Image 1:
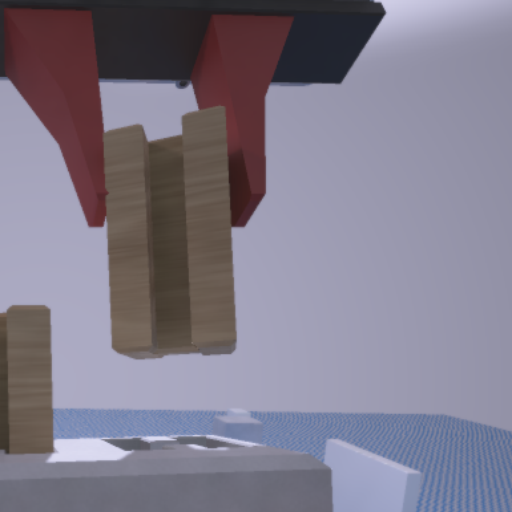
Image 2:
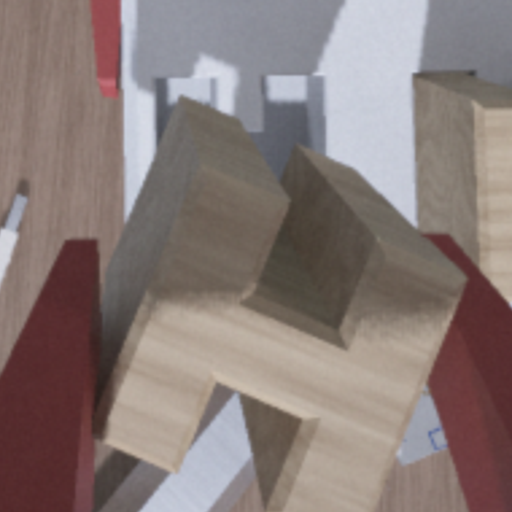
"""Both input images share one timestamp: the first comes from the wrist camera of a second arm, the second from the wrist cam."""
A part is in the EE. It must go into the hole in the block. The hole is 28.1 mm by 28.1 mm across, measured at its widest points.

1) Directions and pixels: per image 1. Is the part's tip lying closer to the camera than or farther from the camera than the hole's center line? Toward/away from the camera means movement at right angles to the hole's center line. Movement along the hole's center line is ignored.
Farther

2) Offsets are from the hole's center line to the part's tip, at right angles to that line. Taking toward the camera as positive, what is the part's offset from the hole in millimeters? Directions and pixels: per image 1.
-4.5 mm

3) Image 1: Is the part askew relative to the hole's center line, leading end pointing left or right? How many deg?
Right, 0.8 deg

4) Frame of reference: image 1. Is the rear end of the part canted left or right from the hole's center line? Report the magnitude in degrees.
Left, 0.8 deg

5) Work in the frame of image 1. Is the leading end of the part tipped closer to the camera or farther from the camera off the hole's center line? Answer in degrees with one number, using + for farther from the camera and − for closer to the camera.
-0.1

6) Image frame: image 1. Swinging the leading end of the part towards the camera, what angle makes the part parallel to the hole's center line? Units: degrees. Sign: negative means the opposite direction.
-0.1

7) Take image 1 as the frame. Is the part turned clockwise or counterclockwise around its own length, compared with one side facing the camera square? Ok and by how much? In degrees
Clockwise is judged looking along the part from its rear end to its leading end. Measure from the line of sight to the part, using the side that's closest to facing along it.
Clockwise, 5.3 deg

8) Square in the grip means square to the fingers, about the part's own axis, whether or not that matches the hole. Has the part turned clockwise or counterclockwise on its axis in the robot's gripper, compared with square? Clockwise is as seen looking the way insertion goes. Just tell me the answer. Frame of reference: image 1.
Clockwise

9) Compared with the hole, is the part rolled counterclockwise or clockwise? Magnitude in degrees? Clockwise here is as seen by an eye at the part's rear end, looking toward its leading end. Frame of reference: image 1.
Clockwise, 24.3 deg

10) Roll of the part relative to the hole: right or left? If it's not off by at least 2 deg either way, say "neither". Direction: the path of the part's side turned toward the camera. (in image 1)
Left

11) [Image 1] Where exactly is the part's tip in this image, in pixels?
[177, 353]

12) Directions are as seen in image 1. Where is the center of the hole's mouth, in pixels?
[171, 442]

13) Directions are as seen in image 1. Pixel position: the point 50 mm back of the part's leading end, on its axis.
[168, 154]

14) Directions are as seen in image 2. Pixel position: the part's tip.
[229, 217]

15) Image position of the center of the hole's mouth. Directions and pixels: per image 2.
[241, 163]

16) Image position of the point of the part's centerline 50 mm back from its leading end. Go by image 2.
[275, 349]

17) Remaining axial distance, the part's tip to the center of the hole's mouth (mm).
21.4 mm

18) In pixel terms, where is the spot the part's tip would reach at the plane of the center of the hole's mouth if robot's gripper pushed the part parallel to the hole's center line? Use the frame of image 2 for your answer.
[220, 185]

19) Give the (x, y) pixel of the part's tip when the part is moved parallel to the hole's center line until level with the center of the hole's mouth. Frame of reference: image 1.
[180, 440]
